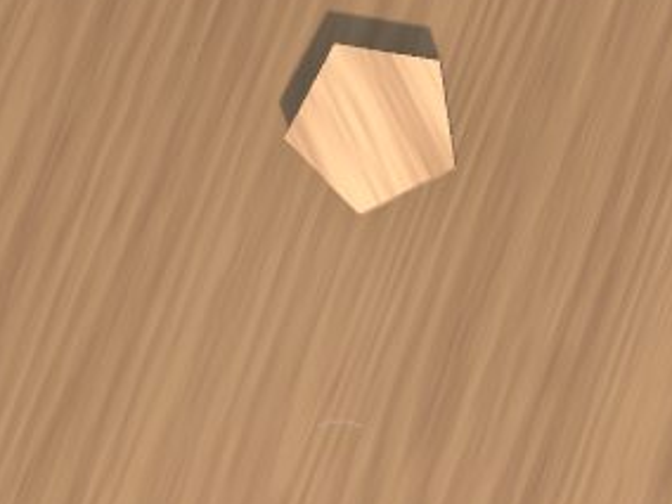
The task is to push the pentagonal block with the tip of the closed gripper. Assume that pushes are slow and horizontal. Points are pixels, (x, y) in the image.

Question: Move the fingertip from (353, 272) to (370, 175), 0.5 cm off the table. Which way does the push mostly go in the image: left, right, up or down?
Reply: up

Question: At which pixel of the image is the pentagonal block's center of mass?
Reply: (377, 125)

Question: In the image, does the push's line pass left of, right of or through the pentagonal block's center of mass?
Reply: Through it

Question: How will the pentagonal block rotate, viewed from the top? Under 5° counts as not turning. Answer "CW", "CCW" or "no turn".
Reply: no turn
